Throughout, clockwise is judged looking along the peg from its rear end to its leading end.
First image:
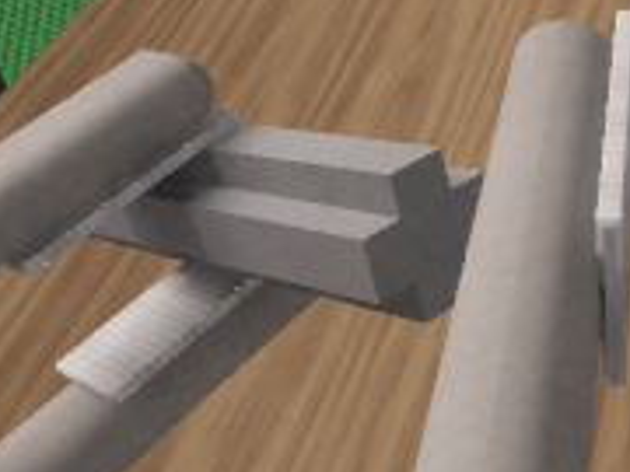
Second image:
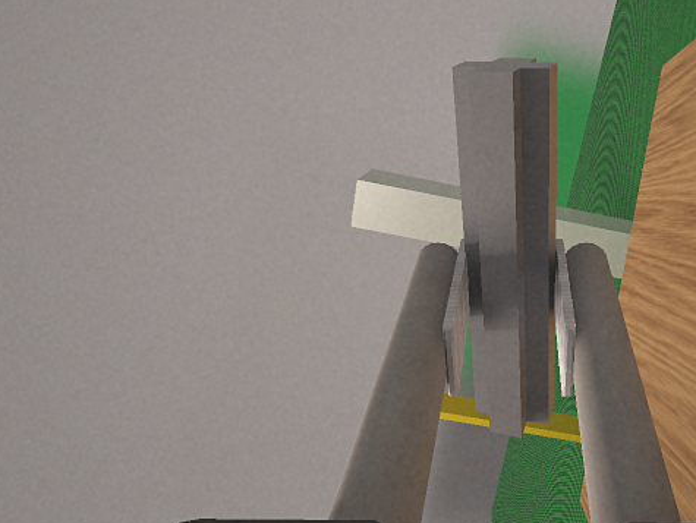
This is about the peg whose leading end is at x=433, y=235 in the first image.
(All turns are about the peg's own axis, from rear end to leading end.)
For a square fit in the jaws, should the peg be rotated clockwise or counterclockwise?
clockwise

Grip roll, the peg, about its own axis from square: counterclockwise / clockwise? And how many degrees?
14° counterclockwise
